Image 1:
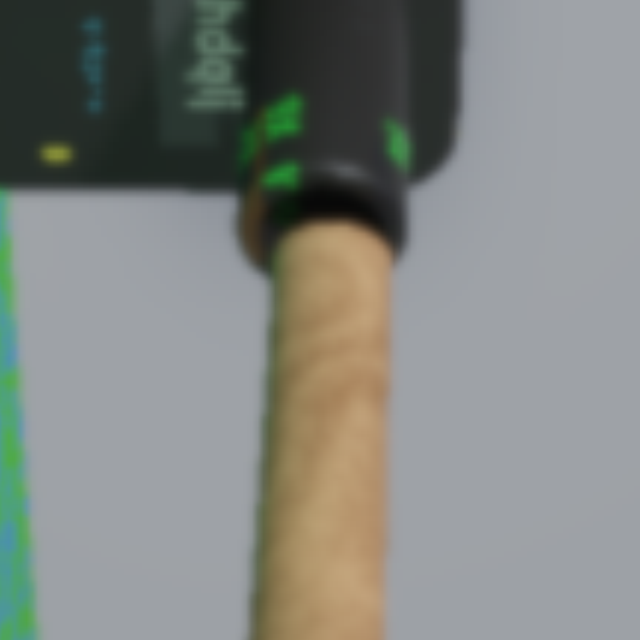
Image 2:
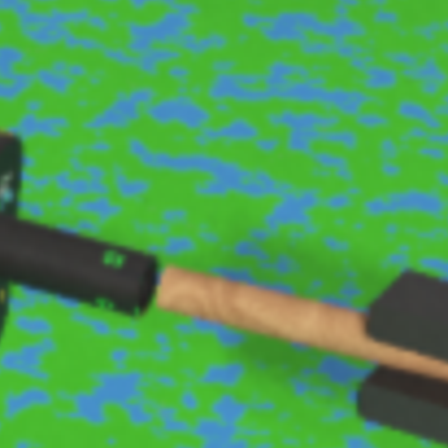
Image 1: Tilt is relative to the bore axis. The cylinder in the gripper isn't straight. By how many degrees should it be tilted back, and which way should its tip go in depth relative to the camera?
6°, tip away from the camera
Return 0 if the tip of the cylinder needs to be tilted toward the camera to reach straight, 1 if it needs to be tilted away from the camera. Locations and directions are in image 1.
1
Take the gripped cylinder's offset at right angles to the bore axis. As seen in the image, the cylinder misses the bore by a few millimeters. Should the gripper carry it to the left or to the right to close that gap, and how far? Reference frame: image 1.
To the left, 0.7 mm
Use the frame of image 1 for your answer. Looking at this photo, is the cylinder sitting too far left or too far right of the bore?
It's sitting too far right.
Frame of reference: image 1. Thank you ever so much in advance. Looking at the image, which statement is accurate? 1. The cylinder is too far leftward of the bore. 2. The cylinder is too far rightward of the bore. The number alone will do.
2
